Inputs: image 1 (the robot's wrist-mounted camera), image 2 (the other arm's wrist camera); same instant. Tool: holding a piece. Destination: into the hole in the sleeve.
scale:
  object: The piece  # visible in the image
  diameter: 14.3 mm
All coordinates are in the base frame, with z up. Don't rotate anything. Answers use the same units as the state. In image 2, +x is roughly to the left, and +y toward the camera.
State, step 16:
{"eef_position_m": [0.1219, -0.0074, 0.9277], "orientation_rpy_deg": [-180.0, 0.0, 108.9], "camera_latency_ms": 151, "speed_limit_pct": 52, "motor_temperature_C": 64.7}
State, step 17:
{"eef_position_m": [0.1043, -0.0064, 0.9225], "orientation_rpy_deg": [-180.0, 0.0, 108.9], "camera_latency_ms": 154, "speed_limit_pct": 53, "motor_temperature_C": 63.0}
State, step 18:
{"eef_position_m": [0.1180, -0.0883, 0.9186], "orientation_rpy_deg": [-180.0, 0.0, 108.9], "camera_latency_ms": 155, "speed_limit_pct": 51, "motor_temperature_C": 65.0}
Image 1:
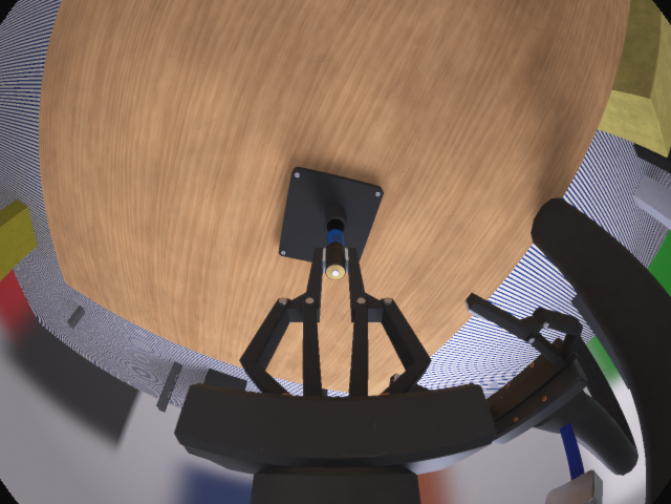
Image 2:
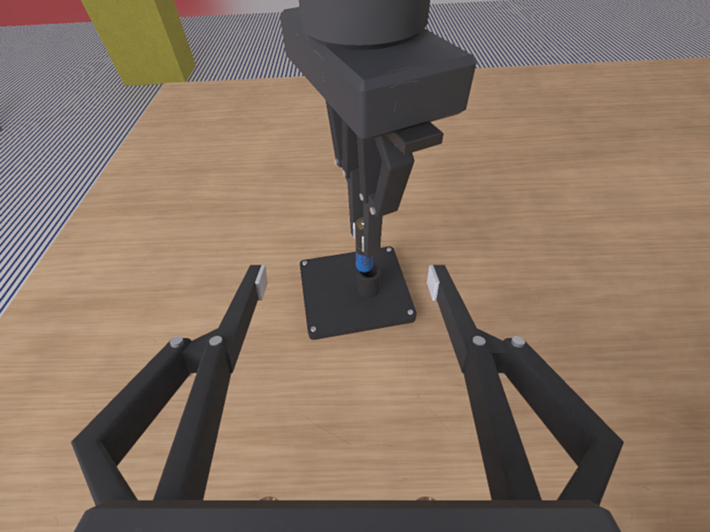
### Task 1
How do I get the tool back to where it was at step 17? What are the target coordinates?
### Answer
[0.1043, -0.0064, 0.9225]
